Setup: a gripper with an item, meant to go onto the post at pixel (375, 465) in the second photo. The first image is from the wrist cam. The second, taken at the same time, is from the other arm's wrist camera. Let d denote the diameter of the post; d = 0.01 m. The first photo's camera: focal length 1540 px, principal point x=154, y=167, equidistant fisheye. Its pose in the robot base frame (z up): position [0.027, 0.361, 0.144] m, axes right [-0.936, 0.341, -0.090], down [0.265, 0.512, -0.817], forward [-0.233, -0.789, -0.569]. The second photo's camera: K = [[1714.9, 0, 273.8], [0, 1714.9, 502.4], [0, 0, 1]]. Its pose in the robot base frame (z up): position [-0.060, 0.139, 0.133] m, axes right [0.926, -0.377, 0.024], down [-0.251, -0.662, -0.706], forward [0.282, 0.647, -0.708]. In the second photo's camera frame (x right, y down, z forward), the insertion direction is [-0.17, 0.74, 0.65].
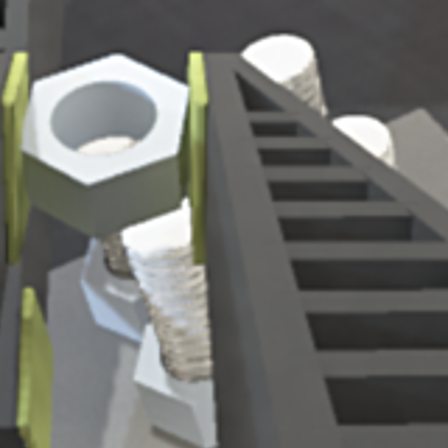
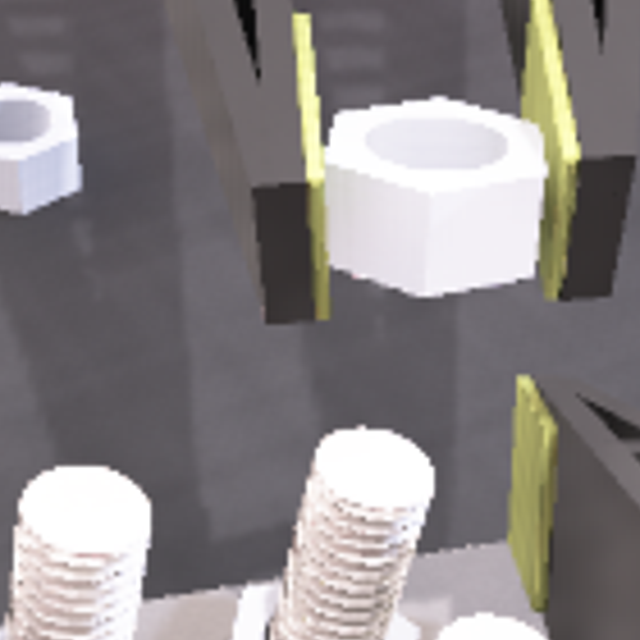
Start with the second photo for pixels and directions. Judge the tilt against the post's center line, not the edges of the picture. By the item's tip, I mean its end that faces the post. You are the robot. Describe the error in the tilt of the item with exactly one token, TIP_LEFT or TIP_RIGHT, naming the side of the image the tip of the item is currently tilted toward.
TIP_RIGHT
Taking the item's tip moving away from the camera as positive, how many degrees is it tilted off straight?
-5°
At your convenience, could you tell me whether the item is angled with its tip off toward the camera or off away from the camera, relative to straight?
Toward
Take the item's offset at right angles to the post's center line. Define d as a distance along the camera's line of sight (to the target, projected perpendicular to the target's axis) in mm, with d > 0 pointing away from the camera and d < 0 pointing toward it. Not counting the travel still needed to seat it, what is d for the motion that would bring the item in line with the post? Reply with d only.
-9.2
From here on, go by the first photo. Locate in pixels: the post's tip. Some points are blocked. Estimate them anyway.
x=162, y=223
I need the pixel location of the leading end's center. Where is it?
x=112, y=175
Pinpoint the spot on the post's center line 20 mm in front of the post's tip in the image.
x=118, y=84
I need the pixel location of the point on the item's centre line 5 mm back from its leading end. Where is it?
x=107, y=141
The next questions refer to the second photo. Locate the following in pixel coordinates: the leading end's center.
x=429, y=246
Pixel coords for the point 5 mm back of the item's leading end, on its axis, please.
x=433, y=186
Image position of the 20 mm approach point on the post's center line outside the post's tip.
x=434, y=255
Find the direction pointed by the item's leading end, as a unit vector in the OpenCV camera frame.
[-0.01, 0.83, 0.56]
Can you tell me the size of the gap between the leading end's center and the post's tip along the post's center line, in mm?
15.0
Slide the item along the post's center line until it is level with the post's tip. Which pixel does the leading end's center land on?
x=387, y=396
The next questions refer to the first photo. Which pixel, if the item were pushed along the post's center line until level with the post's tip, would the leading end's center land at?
x=147, y=279
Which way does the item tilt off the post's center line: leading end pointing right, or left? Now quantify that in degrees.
7 degrees left
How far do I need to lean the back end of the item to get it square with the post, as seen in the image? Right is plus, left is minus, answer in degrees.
-7°
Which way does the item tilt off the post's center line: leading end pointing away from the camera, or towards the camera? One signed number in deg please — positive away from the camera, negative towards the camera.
9
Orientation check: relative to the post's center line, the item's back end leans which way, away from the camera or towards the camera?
towards
